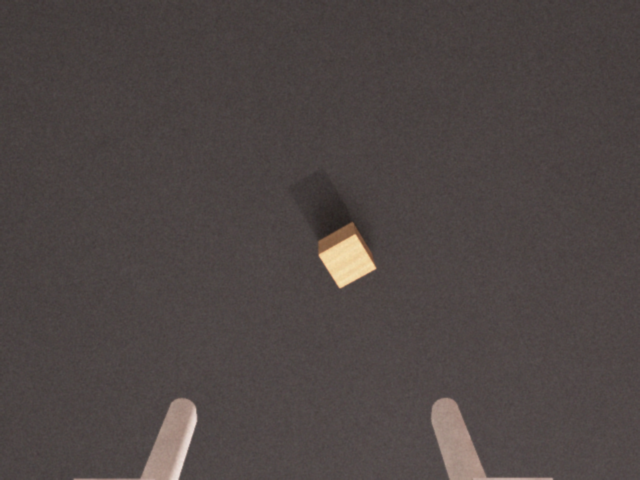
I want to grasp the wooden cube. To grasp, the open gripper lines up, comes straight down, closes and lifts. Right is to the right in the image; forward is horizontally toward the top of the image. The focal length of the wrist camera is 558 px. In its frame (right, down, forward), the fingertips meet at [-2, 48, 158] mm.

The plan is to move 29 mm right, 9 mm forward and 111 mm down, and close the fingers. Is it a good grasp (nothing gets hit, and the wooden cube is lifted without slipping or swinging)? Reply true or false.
false

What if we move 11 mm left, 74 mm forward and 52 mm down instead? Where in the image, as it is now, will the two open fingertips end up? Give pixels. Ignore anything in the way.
[180, 121] and [381, 122]

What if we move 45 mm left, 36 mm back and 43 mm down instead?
[107, 422] and [283, 422]

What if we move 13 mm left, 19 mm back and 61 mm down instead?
[199, 357] and [364, 357]

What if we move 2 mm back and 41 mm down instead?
[221, 342] and [407, 342]
